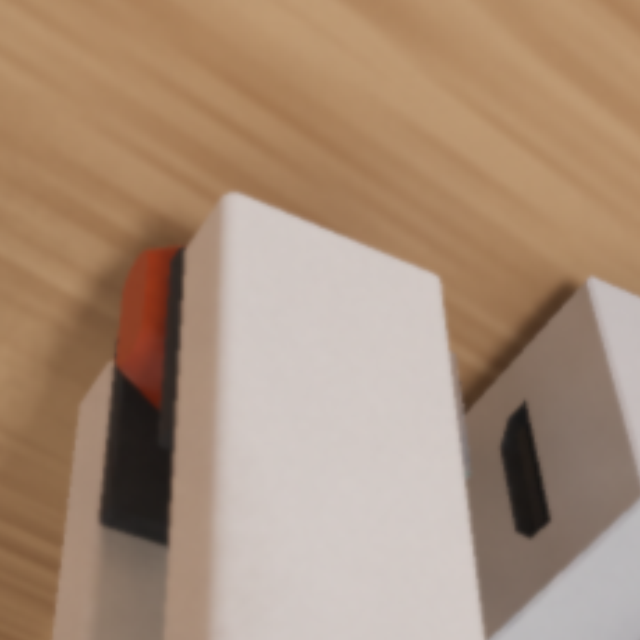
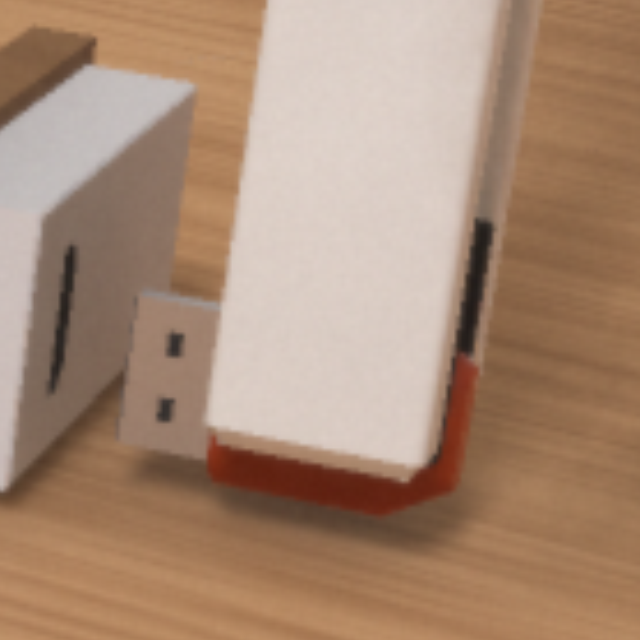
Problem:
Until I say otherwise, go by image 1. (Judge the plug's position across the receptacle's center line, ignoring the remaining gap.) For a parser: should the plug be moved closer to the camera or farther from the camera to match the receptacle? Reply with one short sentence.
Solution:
It should be moved closer to the camera.
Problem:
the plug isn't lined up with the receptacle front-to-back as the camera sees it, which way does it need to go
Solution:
forward, toward the camera
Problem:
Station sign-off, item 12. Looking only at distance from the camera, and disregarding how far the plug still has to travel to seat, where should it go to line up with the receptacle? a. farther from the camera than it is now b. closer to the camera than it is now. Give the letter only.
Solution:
b
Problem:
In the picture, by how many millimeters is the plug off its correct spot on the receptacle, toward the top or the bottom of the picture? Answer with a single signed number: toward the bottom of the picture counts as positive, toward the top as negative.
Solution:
-1.7 mm
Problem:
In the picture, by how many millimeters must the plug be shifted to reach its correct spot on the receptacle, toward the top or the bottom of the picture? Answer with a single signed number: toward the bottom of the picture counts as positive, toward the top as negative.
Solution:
+1.7 mm
